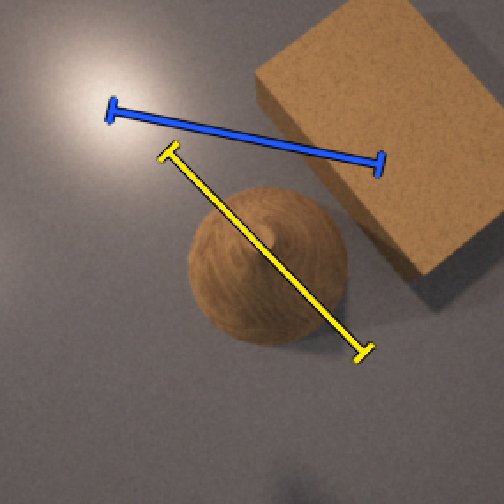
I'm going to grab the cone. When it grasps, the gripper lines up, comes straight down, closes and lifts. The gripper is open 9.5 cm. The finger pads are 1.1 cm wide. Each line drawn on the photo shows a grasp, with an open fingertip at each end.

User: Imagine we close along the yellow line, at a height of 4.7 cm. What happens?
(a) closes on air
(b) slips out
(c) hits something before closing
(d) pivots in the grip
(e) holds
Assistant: e
